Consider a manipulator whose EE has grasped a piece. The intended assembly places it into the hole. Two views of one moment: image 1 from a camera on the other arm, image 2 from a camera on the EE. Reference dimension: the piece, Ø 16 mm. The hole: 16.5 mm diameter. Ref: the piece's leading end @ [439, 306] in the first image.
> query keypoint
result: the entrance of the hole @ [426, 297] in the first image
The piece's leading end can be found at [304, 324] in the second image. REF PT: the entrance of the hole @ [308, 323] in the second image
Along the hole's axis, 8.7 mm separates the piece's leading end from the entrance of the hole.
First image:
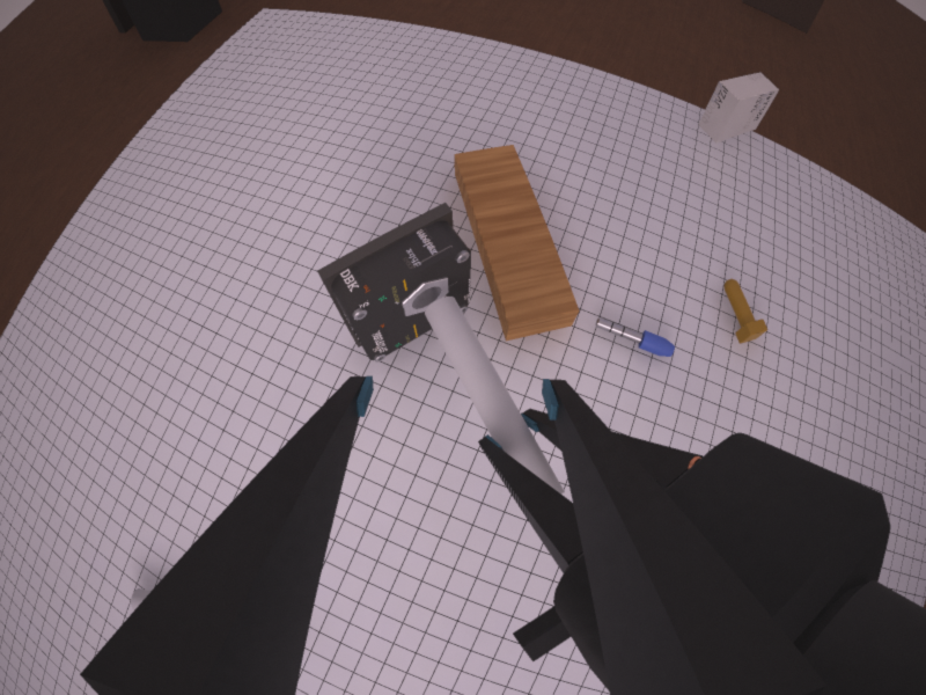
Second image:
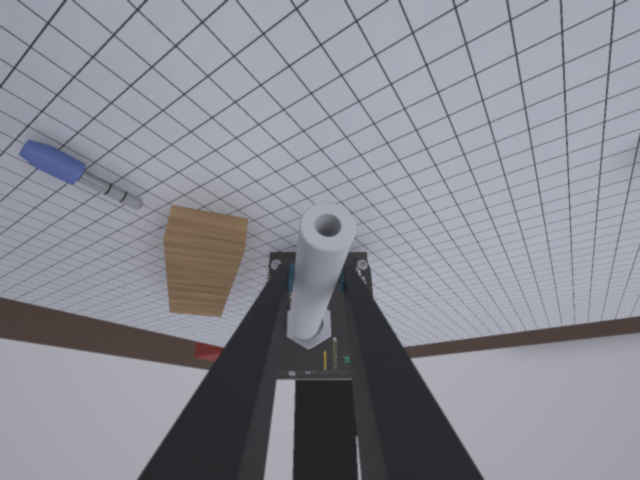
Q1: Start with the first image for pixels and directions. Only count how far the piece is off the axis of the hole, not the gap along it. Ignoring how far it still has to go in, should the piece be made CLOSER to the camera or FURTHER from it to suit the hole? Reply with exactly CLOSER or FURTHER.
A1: FURTHER
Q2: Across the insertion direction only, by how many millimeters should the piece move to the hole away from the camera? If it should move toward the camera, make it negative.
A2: +2.3 mm
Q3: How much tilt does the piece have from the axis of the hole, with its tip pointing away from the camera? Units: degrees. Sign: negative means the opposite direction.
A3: 1.1
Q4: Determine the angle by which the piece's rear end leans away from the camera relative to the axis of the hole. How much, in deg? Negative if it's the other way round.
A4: -1.1
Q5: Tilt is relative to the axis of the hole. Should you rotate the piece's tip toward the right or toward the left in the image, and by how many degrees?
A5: Toward the left, 4.9°
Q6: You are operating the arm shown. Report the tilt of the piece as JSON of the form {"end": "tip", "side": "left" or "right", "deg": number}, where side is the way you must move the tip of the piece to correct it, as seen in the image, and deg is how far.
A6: {"end": "tip", "side": "left", "deg": 4.9}
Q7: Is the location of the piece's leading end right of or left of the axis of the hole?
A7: Right
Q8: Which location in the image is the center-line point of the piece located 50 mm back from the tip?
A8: [490, 397]
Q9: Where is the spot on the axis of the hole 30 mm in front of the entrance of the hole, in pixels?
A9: [459, 346]
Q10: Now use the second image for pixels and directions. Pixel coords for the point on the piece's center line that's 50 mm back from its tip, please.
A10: [312, 291]
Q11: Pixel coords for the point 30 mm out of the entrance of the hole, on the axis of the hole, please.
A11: [308, 306]
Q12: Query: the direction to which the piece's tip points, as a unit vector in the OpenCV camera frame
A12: [-0.10, 0.48, 0.87]
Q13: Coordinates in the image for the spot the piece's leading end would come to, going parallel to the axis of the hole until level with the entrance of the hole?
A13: [304, 328]
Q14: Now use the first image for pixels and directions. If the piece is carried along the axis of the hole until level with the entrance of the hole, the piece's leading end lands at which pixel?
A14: [430, 293]
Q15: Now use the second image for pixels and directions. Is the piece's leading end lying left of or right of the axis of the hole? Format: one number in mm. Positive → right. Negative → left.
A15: -2.5
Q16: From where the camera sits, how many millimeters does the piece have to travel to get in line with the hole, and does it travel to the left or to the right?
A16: 2.5 mm, to the right
